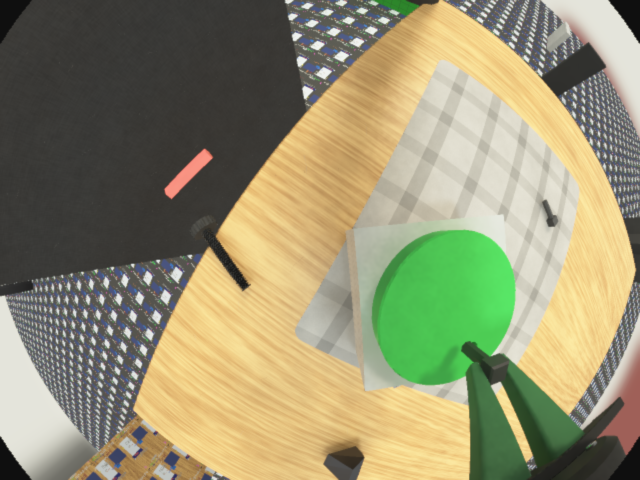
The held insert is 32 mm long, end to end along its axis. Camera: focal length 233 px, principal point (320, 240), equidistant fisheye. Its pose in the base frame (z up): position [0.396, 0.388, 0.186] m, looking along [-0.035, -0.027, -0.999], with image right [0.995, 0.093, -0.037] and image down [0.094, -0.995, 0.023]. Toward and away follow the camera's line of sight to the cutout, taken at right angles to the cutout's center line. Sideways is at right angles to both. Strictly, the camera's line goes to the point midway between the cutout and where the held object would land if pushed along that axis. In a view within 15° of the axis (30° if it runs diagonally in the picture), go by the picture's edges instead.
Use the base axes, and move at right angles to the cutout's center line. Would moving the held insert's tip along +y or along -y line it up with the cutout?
-y
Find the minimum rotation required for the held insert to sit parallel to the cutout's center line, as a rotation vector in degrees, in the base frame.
[0, 0, 0]
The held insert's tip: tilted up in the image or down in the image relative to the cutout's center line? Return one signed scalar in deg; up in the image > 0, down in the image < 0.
0.0
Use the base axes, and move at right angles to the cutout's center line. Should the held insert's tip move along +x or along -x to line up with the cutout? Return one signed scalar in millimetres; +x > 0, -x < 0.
10.9
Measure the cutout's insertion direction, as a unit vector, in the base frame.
[0.00, 0.00, -1.00]
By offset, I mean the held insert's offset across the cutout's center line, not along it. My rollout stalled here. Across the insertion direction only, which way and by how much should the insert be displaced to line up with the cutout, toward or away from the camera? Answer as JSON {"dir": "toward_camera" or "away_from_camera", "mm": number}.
{"dir": "away_from_camera", "mm": 11.9}
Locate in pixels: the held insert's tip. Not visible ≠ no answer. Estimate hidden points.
(466, 346)
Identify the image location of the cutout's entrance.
(471, 347)
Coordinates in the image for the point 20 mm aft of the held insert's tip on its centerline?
(486, 363)
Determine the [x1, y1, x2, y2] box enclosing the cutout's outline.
[466, 341, 477, 353]
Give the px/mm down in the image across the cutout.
1.7
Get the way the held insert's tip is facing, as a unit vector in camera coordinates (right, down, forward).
[0.04, -0.02, 1.00]
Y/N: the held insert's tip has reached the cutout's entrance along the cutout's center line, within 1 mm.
No
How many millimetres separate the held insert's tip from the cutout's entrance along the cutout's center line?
7.8 mm
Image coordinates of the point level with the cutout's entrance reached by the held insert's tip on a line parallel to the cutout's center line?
(459, 341)
